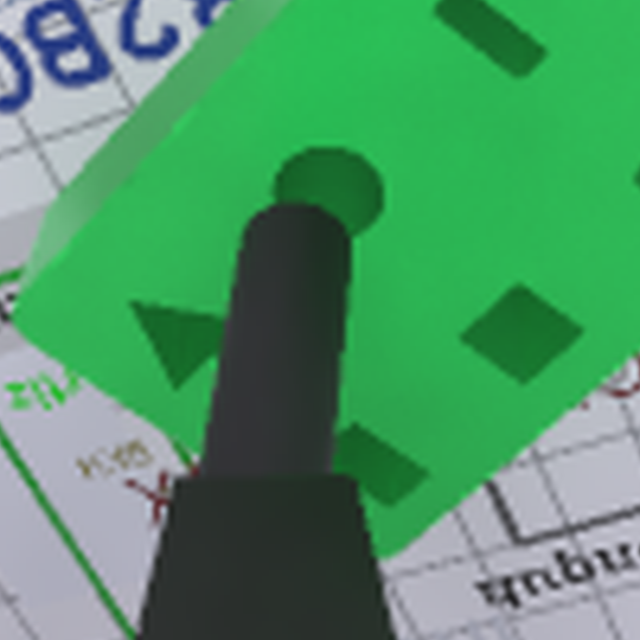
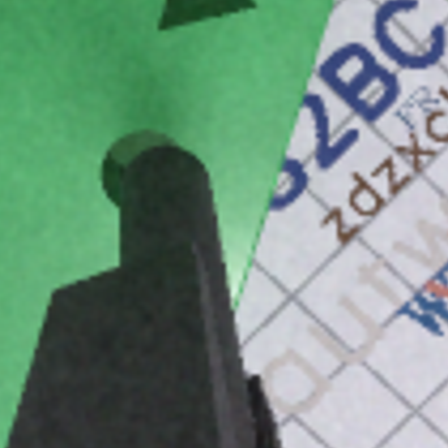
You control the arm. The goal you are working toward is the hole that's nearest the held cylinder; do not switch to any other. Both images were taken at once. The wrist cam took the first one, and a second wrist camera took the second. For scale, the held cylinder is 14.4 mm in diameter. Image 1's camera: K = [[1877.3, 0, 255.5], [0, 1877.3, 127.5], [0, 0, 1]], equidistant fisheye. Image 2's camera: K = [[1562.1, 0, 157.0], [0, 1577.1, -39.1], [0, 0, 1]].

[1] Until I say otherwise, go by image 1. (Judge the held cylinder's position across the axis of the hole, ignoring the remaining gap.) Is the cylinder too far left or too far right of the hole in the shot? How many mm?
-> Left, 3.3 mm

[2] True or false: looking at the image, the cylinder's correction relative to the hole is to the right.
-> True

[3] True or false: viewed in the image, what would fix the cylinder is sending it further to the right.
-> True
